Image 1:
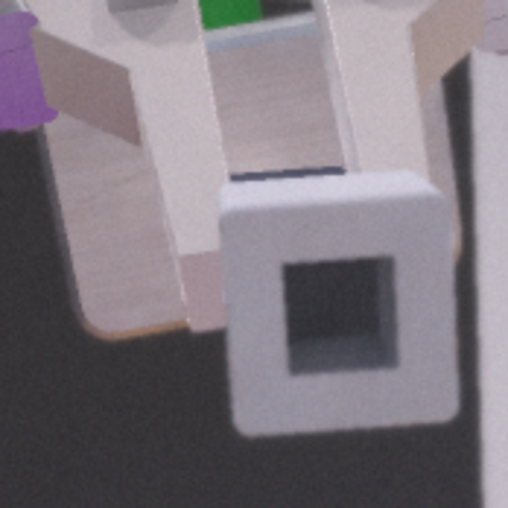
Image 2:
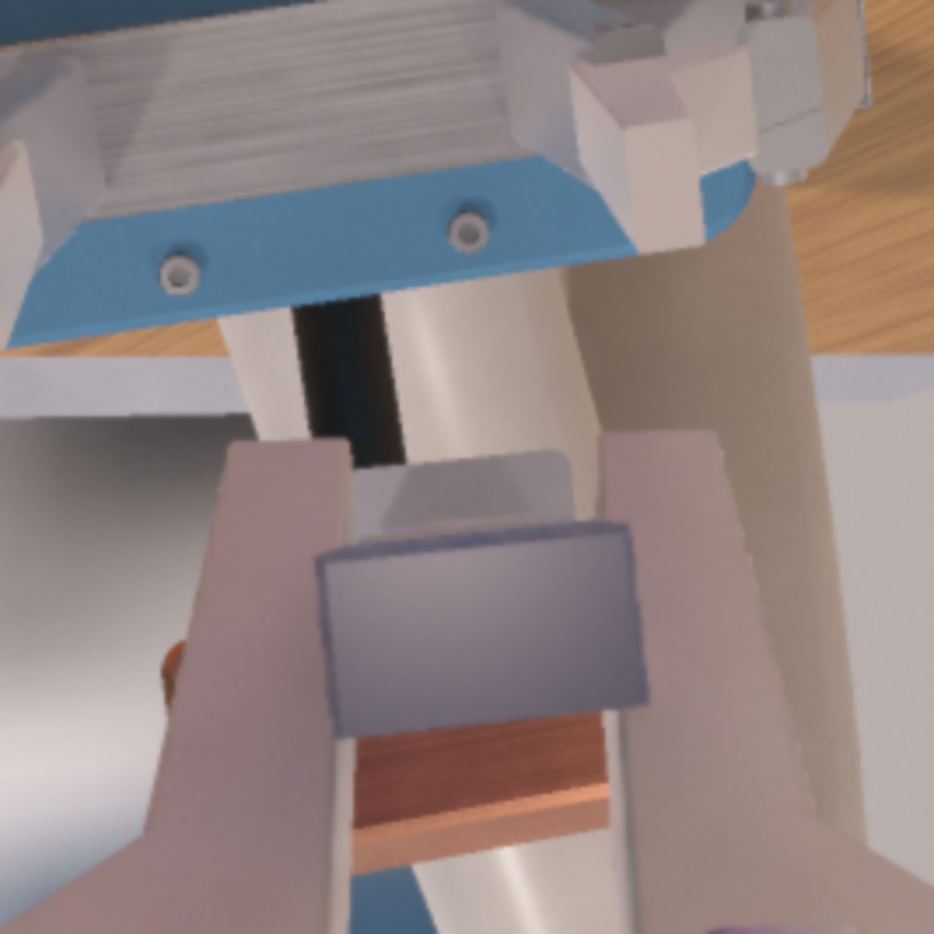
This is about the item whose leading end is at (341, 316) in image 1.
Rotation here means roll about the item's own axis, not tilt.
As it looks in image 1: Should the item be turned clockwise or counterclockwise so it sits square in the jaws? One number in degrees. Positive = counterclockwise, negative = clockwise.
4.6
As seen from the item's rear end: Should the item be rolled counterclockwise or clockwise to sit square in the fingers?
Clockwise
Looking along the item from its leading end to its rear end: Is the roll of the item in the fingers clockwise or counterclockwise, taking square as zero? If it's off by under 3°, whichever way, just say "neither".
Clockwise
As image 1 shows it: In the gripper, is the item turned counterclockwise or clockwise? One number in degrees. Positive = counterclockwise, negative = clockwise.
-4.6
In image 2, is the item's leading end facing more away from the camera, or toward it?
Away
